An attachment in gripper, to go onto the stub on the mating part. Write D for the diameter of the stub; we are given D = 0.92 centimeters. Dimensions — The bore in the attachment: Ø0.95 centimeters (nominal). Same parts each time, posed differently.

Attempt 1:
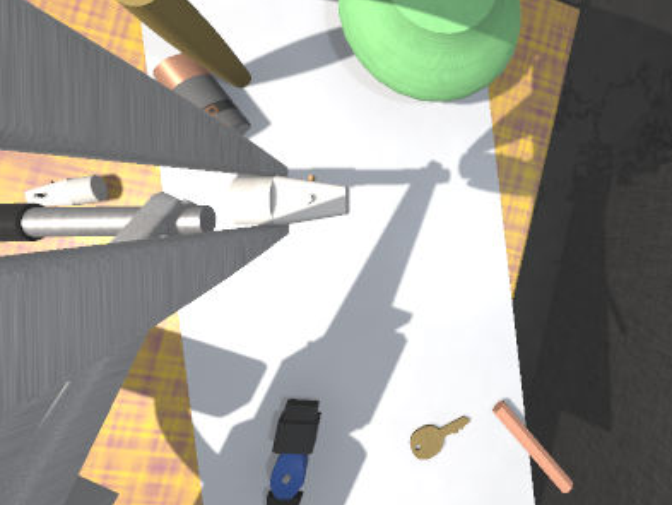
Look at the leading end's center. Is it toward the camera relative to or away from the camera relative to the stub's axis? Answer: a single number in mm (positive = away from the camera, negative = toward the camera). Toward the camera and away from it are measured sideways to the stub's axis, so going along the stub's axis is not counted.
0

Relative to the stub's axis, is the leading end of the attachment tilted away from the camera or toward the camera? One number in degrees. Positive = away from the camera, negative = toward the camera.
-0.9

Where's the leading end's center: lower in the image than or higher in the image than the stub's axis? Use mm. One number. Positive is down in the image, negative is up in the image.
-6

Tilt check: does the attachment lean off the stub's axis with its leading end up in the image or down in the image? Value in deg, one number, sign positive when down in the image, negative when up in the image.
-0.2

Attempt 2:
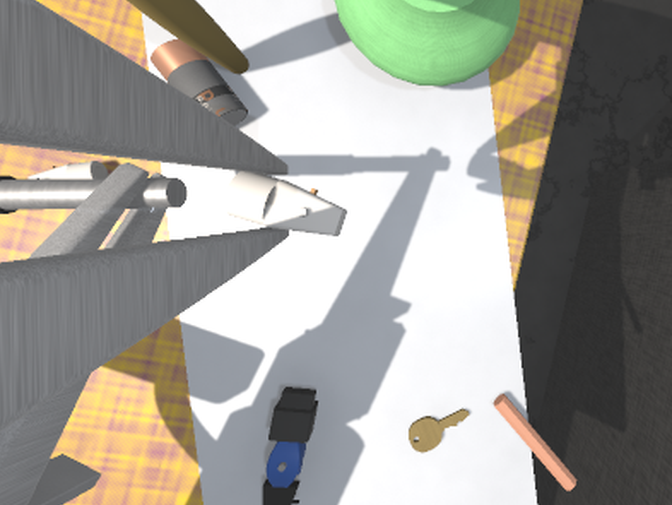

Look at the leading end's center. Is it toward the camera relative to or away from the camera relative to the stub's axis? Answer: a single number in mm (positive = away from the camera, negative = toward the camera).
4

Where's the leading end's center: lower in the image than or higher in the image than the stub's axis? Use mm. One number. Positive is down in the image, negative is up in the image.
0

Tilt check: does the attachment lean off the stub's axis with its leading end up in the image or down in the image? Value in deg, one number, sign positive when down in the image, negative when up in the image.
-17.4

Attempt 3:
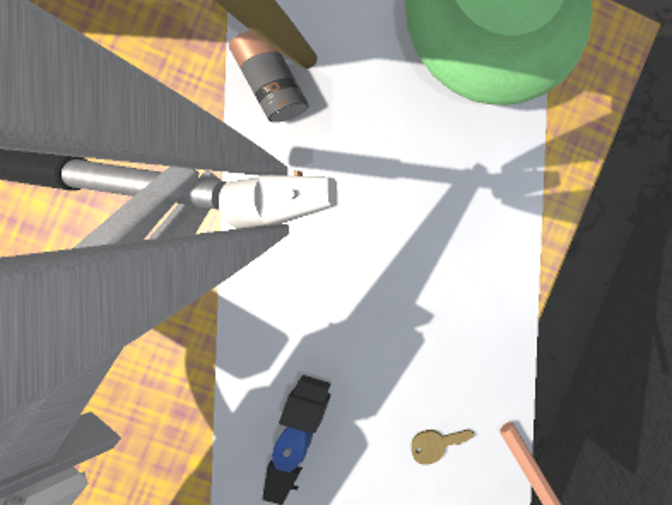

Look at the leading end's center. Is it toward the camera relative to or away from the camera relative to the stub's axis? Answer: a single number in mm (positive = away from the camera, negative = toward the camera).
3

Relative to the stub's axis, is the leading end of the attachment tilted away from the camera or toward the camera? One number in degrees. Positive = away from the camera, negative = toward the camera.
6.2

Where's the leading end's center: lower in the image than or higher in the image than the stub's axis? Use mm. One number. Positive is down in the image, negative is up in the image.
2

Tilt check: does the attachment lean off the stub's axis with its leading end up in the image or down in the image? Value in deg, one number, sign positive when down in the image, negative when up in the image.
14.8

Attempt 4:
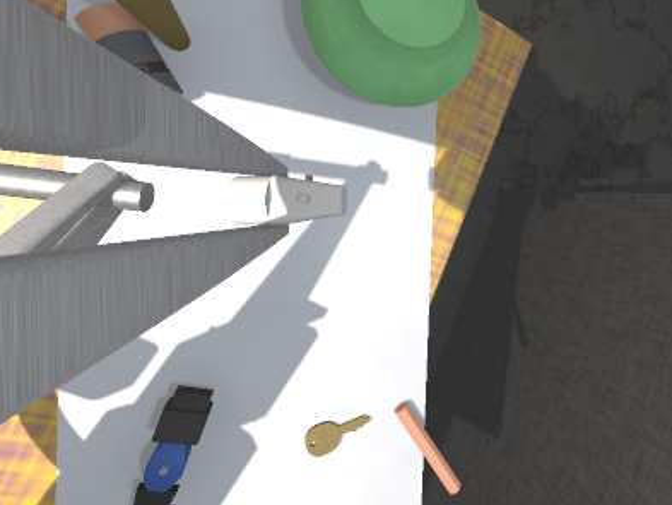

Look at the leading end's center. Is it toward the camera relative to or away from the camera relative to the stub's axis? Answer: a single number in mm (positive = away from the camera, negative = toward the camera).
-3

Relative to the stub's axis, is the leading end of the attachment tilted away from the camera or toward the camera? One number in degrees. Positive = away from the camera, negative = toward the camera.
13.7

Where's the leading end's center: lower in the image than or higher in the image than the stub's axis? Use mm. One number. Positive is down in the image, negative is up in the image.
-2

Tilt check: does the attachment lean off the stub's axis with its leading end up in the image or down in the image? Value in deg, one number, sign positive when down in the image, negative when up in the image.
7.8

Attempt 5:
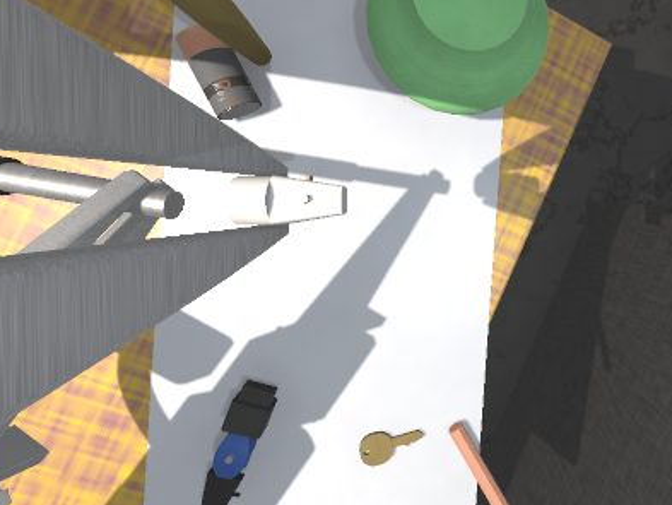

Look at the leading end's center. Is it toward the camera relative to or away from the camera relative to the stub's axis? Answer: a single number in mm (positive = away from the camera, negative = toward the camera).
1

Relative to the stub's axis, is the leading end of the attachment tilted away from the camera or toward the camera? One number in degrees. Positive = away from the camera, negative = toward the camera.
1.5

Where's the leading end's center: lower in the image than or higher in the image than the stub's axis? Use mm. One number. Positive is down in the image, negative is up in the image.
-5

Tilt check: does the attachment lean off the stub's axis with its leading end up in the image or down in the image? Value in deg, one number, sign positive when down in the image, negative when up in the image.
10.4

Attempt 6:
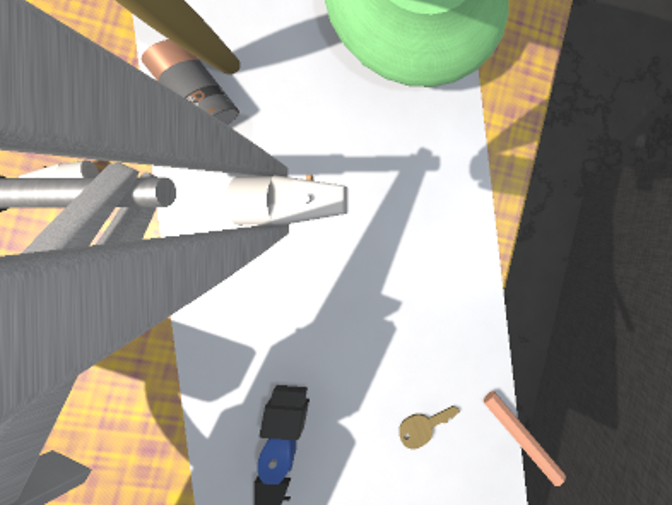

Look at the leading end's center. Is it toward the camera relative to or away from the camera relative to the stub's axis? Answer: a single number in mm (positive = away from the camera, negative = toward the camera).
1

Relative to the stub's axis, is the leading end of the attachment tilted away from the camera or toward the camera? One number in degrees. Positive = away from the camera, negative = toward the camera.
-0.8

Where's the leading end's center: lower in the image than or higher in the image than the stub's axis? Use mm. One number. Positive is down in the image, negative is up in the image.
3

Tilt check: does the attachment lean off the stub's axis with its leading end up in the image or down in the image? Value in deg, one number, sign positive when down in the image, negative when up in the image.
0.2

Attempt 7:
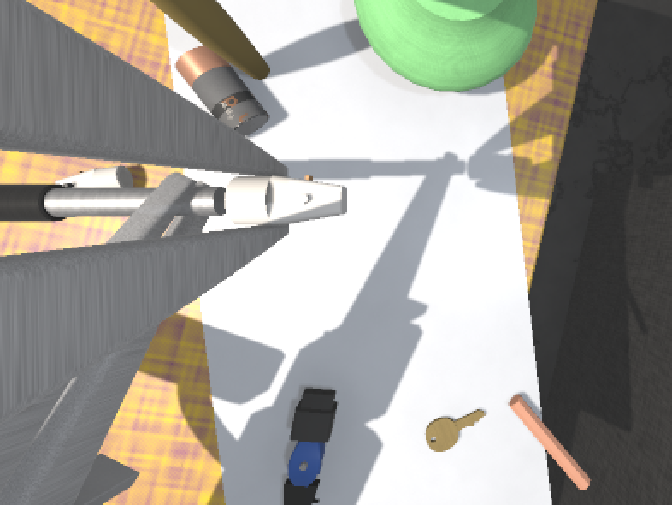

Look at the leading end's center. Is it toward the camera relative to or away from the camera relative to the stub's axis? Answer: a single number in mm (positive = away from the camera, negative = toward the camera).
0

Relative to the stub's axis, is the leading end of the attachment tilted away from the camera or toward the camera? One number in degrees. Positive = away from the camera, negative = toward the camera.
0.0

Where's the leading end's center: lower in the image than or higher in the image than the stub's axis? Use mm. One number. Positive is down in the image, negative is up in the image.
0

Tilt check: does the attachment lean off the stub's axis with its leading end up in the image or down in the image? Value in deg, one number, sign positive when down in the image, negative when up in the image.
0.0

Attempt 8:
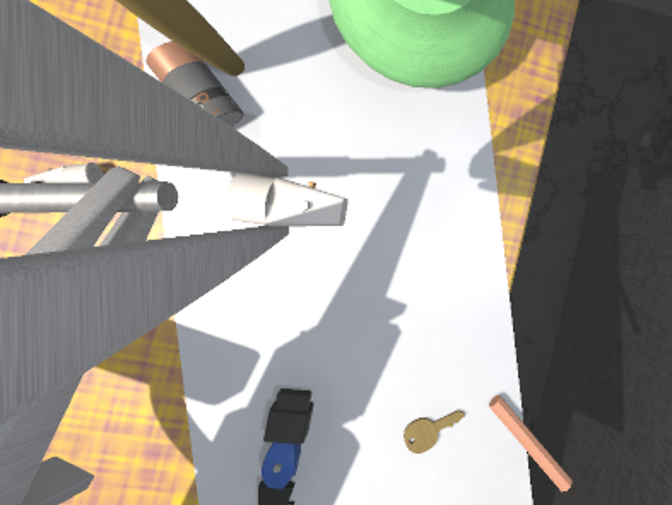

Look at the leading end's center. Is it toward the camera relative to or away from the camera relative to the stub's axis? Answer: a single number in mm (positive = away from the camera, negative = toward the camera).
4

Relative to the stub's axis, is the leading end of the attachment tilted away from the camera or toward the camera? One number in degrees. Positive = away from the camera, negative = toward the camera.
-0.1

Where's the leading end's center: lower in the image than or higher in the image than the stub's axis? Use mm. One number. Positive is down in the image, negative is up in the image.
0

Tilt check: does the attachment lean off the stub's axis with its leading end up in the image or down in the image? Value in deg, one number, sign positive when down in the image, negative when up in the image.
-8.9
